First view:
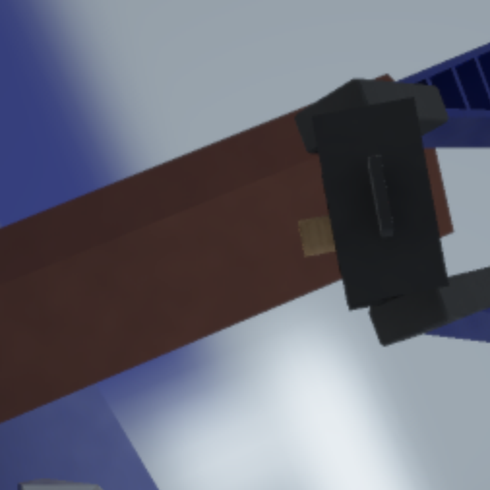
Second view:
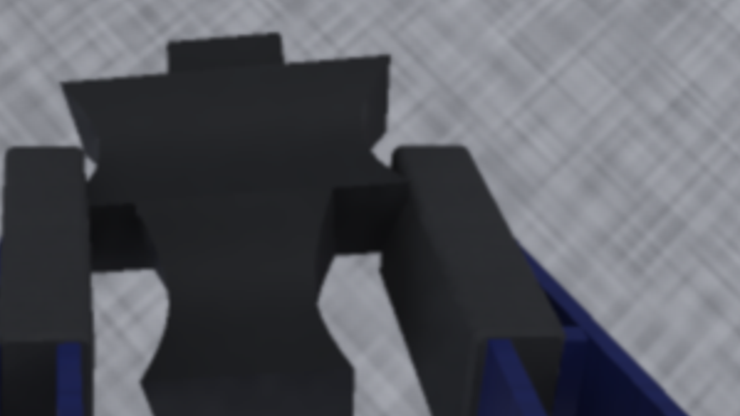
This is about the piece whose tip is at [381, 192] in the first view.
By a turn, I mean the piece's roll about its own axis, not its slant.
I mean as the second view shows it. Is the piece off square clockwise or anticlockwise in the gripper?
Anticlockwise

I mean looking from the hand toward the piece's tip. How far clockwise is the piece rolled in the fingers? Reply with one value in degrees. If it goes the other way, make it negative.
-10

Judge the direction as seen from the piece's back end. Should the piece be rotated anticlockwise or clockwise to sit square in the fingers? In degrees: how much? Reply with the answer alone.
Clockwise, 10°
